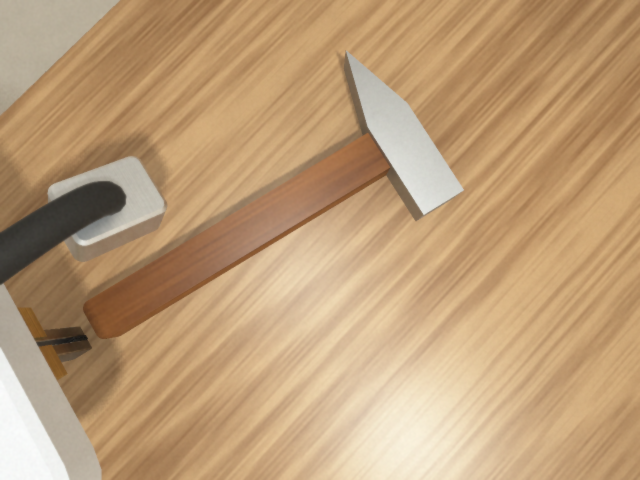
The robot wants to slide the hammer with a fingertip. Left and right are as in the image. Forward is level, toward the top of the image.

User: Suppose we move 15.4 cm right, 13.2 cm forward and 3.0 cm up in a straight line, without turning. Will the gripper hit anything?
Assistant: Yes.
